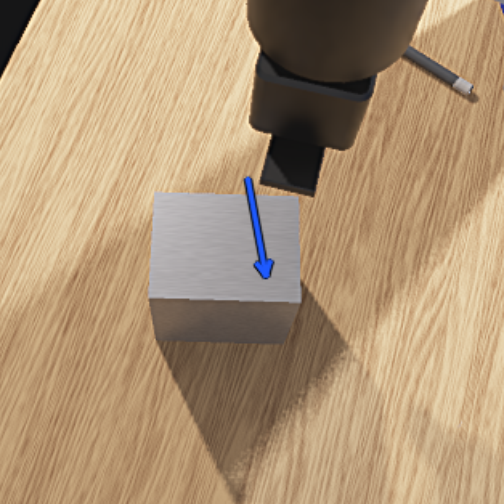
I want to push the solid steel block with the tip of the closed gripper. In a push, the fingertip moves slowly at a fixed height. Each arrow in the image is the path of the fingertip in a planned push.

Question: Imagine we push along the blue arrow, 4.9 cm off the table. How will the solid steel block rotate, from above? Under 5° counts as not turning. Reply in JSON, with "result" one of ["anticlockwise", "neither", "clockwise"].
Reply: {"result": "clockwise"}

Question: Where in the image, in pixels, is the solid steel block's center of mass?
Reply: [222, 272]

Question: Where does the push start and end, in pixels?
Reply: From [247, 179] to [265, 275]
